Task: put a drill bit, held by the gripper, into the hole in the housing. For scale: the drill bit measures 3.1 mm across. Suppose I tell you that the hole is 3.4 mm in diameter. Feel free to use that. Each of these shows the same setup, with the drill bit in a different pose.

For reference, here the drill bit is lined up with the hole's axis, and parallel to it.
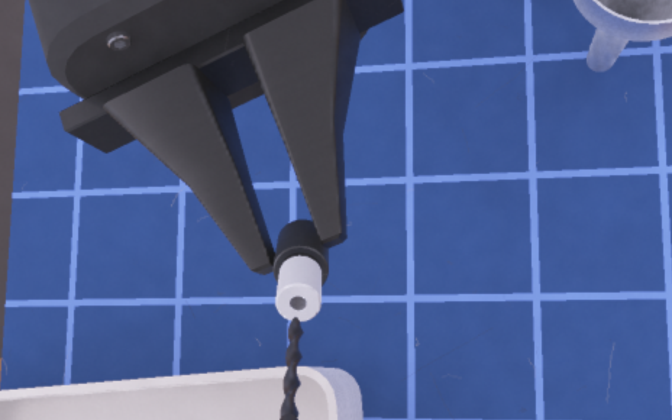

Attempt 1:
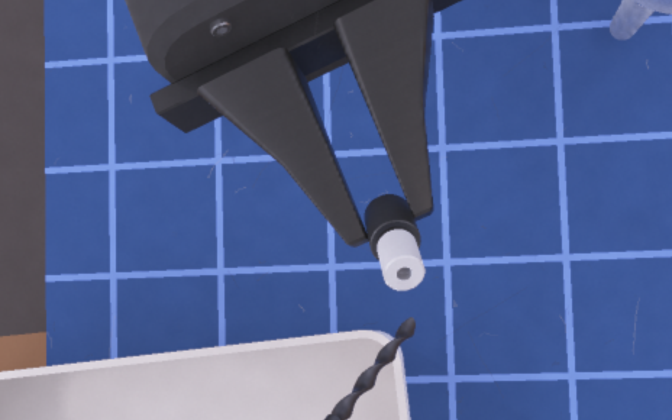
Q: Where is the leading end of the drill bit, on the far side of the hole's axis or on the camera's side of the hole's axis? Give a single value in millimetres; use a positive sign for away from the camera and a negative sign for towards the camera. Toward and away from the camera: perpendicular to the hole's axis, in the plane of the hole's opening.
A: -6
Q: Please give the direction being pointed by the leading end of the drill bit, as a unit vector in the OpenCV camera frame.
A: [0.51, -0.52, 0.69]

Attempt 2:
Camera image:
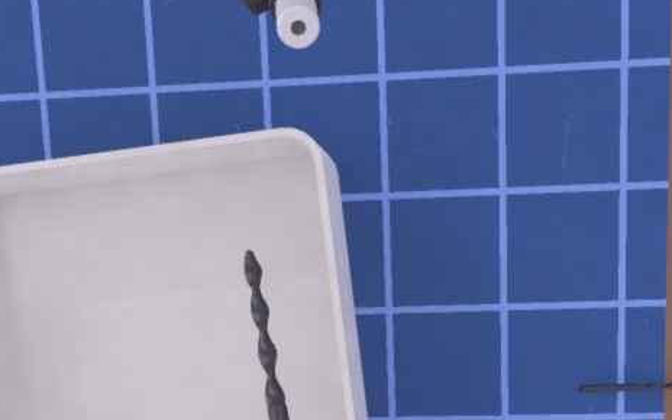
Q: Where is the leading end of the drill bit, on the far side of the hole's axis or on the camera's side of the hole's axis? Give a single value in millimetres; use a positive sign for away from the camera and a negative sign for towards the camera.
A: +16
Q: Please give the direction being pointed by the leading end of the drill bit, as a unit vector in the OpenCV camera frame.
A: [-0.21, -0.87, 0.44]
